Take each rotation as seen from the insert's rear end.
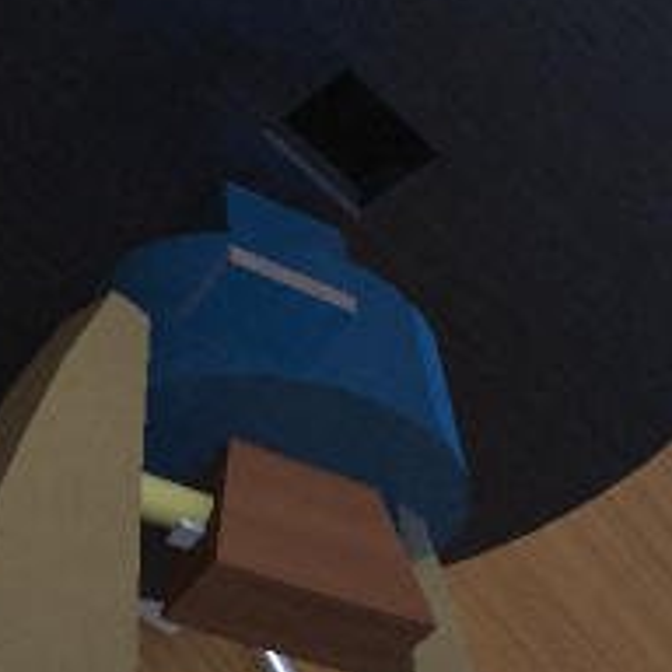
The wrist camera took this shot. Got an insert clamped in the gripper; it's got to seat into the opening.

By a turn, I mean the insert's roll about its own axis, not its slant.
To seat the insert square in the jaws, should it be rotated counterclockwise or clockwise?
clockwise
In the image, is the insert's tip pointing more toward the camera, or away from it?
away
